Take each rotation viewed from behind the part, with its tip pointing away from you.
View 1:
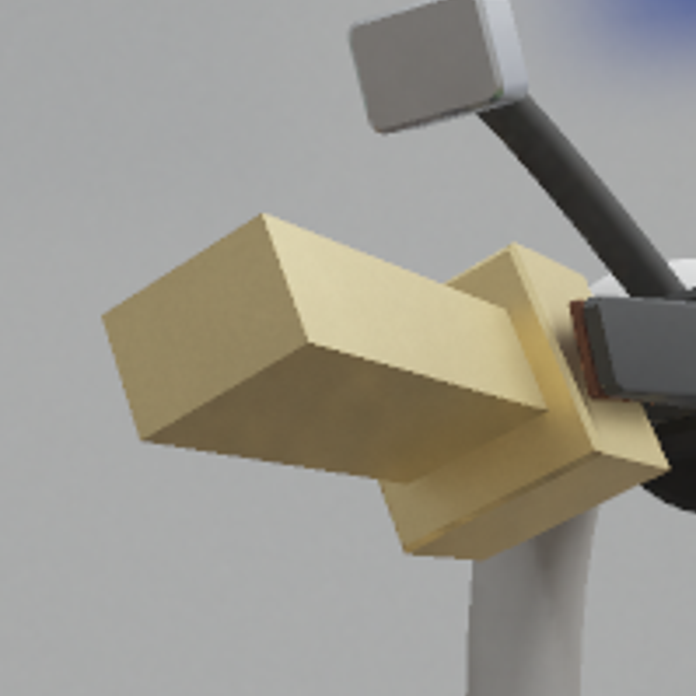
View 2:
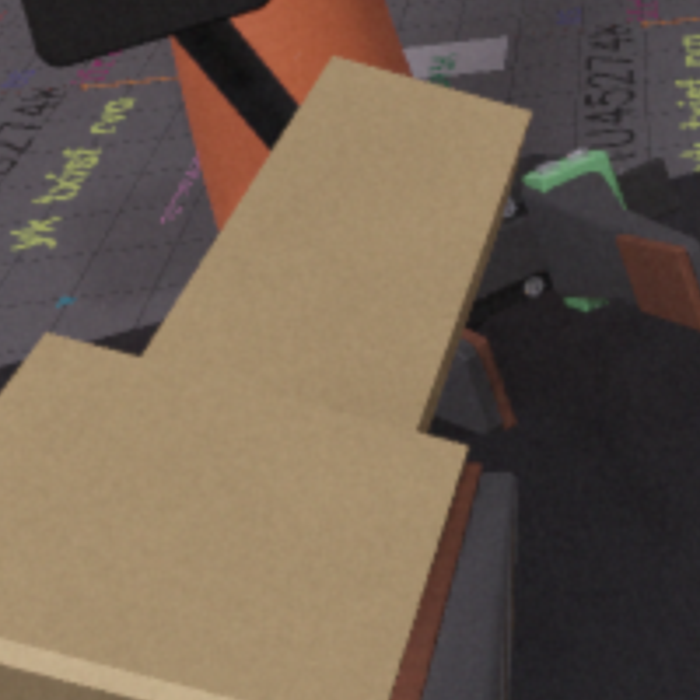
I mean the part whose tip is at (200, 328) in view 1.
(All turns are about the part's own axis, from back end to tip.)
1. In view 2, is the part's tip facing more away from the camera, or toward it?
away
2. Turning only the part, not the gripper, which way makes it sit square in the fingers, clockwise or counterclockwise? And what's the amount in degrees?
13 deg counterclockwise
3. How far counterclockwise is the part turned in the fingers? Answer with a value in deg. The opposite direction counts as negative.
-13
